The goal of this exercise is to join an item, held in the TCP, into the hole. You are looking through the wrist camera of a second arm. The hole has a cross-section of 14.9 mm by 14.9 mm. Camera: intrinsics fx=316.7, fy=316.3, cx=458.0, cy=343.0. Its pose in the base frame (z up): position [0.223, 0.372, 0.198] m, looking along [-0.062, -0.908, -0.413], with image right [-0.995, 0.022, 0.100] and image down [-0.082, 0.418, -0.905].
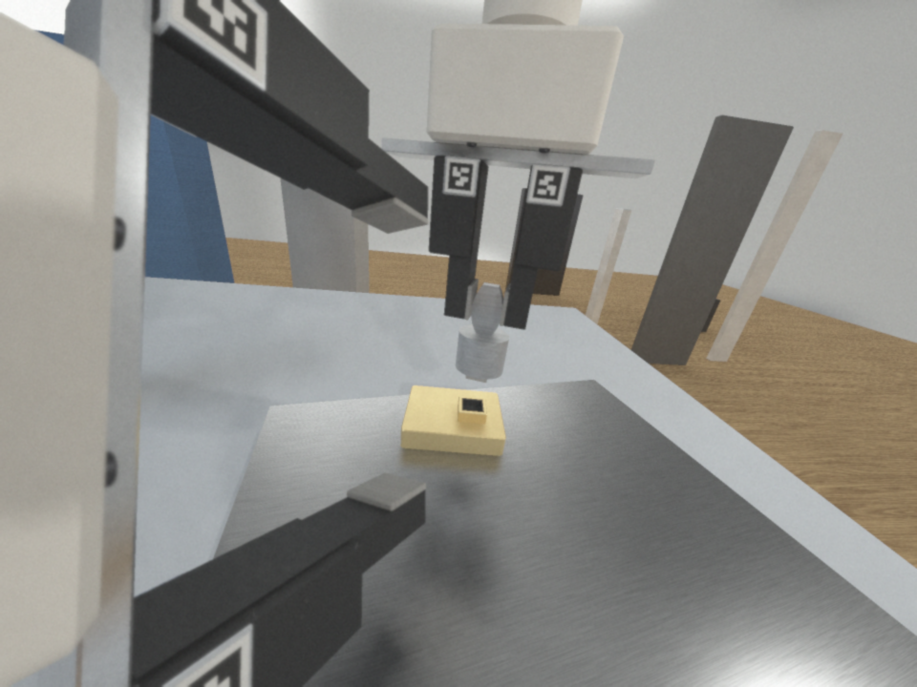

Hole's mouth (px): (472, 404)
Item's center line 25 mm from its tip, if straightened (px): (482, 343)
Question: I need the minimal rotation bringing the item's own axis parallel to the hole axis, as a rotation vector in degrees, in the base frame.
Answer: [3, 0, 0]
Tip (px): (477, 375)
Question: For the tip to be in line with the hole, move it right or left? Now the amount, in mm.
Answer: 1 mm left
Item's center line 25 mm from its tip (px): (482, 343)
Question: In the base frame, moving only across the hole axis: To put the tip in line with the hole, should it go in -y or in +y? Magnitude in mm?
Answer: 7 mm -y
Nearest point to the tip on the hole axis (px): (477, 370)
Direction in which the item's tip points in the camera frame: [-0.10, 0.89, 0.45]
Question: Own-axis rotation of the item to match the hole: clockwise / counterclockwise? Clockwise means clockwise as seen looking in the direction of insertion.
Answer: Counterclockwise
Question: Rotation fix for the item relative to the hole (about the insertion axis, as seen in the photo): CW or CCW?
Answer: CCW
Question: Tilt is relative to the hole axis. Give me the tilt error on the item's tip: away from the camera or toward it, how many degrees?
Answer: Away from the camera, 3°
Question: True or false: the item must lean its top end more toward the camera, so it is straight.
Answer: False
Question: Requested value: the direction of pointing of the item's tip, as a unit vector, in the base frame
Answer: [0.00, -0.04, -1.00]
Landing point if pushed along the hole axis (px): (472, 410)
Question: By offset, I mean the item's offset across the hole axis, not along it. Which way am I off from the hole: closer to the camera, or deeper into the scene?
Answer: Closer to the camera.
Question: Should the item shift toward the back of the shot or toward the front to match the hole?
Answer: Toward the back
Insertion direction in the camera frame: [-0.10, 0.90, 0.41]
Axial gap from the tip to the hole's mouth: 30 mm
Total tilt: 3°
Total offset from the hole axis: 7 mm
